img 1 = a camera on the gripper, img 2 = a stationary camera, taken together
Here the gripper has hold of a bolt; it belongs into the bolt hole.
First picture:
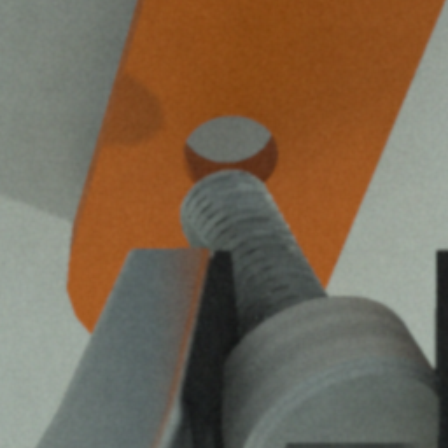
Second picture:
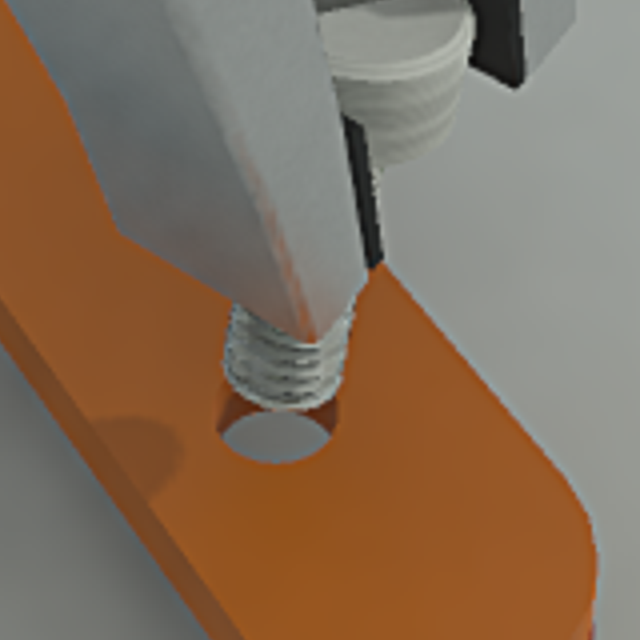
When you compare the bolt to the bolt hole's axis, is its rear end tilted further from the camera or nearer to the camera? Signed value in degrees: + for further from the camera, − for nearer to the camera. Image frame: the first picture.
0

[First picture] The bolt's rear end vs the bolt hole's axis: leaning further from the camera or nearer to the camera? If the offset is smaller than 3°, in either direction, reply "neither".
neither
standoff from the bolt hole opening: 7 mm
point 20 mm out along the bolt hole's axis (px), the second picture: (273, 252)
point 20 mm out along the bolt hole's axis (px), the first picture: (239, 269)
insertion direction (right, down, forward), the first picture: [-0.15, -0.52, 0.84]

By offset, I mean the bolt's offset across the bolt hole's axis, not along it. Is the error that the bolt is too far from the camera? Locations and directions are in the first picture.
Yes

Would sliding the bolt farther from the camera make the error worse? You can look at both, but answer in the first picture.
Yes
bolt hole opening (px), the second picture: (275, 410)

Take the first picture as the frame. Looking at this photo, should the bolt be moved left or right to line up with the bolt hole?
It should be moved right.

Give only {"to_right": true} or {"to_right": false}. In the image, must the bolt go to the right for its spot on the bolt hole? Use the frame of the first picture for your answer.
{"to_right": true}
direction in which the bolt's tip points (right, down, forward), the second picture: [-0.13, 0.88, 0.46]
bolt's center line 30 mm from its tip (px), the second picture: (338, 74)
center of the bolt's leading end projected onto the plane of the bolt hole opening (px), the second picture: (281, 428)
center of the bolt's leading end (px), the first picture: (223, 206)
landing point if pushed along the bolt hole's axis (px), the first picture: (220, 168)
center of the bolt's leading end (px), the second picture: (280, 372)
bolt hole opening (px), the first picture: (230, 156)
